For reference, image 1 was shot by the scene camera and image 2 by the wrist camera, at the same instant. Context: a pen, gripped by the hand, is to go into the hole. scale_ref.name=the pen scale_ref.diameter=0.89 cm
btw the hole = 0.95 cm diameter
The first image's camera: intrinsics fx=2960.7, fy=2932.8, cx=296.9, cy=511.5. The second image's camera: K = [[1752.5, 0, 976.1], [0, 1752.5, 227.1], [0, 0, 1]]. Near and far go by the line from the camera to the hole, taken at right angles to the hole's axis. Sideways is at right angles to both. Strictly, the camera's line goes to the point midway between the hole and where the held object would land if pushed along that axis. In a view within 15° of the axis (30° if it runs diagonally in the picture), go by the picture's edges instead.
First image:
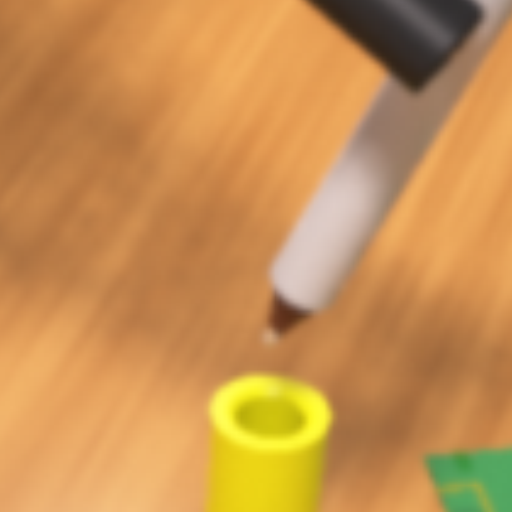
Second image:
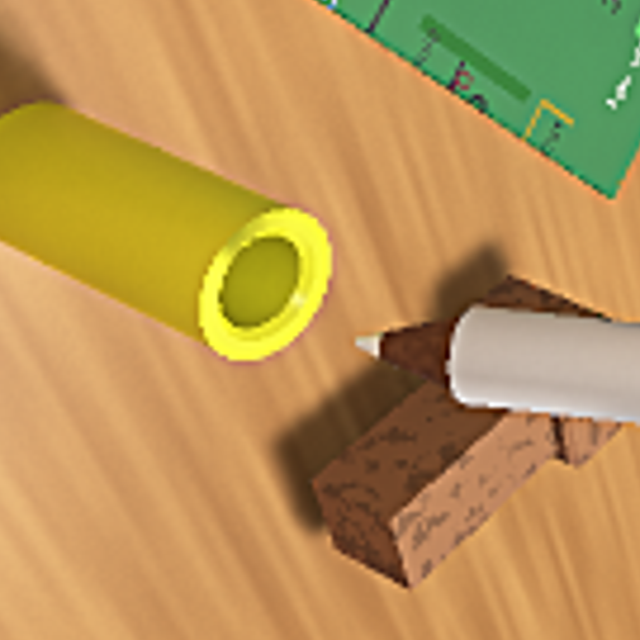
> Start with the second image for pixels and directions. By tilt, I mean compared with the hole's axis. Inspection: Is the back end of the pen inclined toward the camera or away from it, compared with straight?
The back end is inclined 10° away from the camera.
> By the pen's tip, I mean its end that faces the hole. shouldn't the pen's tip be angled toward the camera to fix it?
no
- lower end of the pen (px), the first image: [268, 341]
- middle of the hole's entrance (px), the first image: [270, 412]
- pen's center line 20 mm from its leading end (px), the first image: [334, 234]
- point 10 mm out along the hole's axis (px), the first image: [276, 351]
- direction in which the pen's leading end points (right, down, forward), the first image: [-0.40, 0.62, 0.68]
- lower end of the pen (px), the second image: [357, 342]
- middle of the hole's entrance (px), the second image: [267, 285]
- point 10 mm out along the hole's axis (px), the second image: [345, 322]
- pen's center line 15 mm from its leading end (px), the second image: [513, 359]
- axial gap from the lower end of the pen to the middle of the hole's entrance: 12 mm
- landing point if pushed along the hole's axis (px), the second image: [264, 297]
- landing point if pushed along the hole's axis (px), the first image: [262, 415]
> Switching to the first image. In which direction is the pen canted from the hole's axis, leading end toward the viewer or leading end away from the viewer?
away
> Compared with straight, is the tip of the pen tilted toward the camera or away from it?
The tip is tilted 6° away from the camera.
